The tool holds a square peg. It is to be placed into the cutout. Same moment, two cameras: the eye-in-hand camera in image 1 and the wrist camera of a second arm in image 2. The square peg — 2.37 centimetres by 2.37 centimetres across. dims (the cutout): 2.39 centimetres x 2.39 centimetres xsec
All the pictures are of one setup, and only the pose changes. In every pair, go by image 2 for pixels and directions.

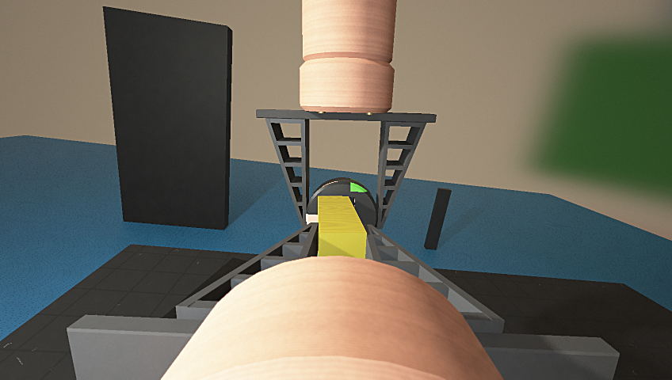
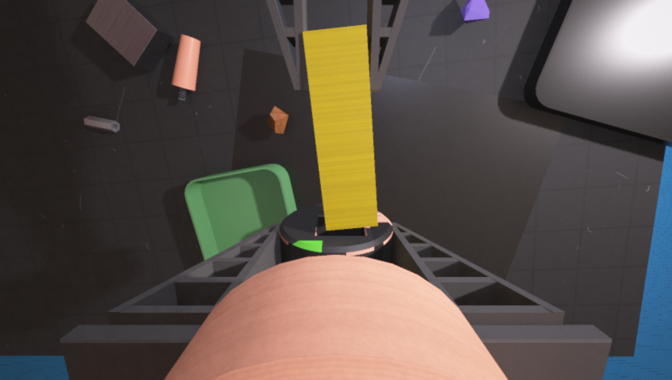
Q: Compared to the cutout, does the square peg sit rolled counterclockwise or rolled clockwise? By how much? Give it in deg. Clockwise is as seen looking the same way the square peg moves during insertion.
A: 0 deg
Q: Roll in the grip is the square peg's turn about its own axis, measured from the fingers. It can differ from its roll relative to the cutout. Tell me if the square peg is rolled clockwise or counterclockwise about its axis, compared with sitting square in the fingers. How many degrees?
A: 0 deg
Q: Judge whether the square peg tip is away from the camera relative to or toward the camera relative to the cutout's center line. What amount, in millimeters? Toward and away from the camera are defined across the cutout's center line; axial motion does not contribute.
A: Toward, 2.1 mm
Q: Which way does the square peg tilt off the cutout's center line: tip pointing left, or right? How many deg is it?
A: Right, 6 deg
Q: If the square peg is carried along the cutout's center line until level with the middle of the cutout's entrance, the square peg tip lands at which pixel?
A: [350, 226]
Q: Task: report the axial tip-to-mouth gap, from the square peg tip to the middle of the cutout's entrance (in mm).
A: 4.6 mm

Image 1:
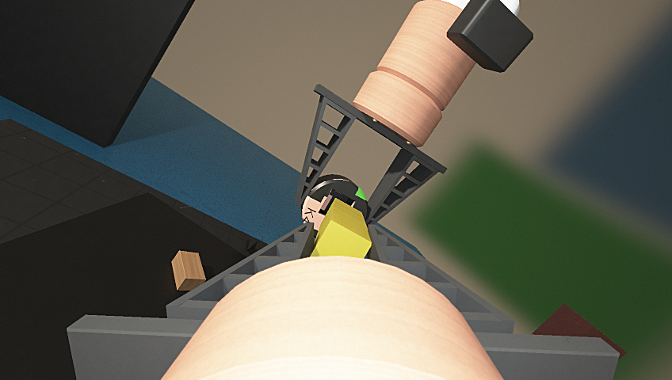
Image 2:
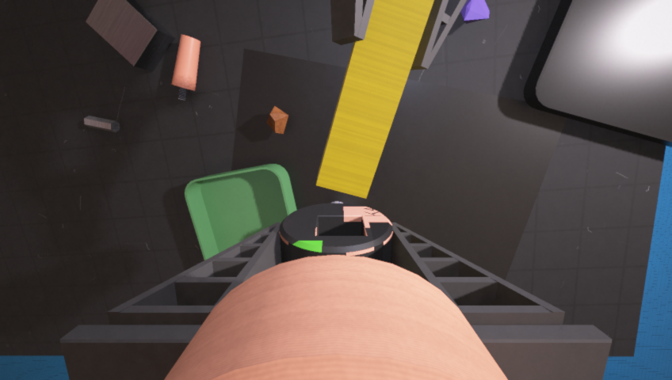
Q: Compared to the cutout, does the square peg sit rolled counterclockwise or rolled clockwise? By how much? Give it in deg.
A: Counterclockwise, 1 deg
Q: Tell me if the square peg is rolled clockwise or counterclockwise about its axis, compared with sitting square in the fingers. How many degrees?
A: Clockwise, 27 deg
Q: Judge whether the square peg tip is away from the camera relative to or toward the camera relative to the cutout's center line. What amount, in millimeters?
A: Away, 1.9 mm
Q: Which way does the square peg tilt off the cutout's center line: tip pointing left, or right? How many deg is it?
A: Left, 16 deg
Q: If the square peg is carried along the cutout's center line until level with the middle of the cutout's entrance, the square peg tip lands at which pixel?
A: [340, 223]
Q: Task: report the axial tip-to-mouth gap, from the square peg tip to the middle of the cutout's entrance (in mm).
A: 21.0 mm
